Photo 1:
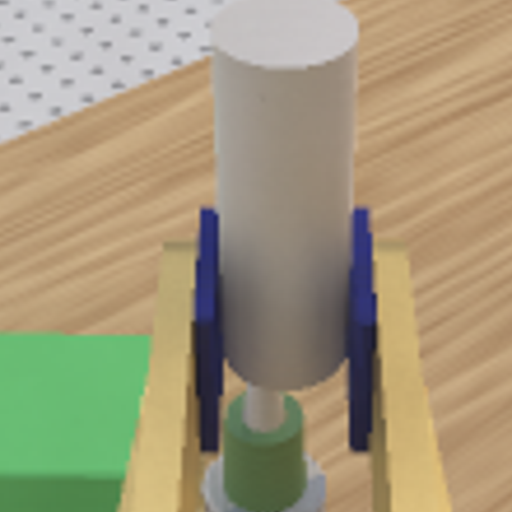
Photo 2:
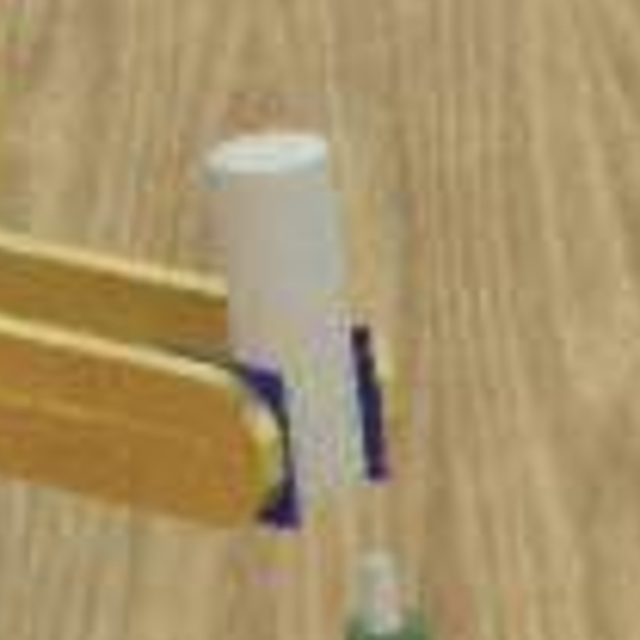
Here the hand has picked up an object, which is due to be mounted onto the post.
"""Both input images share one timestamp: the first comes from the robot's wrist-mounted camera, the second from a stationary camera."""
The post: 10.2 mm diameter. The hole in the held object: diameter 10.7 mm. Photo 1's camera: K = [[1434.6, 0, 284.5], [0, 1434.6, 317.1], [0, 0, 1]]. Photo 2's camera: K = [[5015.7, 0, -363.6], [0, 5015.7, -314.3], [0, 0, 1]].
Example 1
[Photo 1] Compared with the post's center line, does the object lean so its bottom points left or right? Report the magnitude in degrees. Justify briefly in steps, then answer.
Bottom at [284, 350]
30 mm back along its center line: [284, 107]
If it were straight, that would be at [285, 107]
The difference has a component of 0.8 px left
At about 11.01 px/mm, that's 0.8 / 11.01 = 0.1 mm
Its tail end leans asin(0.1 / 30) = 0° that way
=> 0°
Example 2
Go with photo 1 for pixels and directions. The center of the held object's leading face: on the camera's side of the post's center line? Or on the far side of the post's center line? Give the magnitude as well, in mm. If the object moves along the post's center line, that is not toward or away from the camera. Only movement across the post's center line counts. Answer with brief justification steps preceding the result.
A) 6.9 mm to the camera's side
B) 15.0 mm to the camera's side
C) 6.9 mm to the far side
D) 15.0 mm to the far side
Photo 1: bottom at [284, 350], post at [263, 368]
Photo 2: bottom at [307, 478], post at [378, 559]
Let g be the gap along the axis, d the offset away from photo 1's camera, and s the offset to the right in photo 1
s ≈ 2.3 mm
In photo 1 it looks 1.9 mm out along the axis: 0.73 g + 0.69 d - 0.01 s = 1.9
In photo 2 it looks 9.5 mm out along the axis: 0.92 g - 0.26 d - 0.3 s = 9.5
Solving: g = 9.1 mm, d = -6.9 mm
=> A
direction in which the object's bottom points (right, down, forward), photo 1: [0.00, 0.75, 0.66]
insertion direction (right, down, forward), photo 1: [0.00, 0.75, 0.66]
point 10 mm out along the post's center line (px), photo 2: [368, 475]
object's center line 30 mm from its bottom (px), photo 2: [277, 222]
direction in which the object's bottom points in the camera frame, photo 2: [0.14, 0.97, 0.22]
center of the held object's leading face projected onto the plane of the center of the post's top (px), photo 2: [316, 555]
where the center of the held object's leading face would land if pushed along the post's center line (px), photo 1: [284, 411]
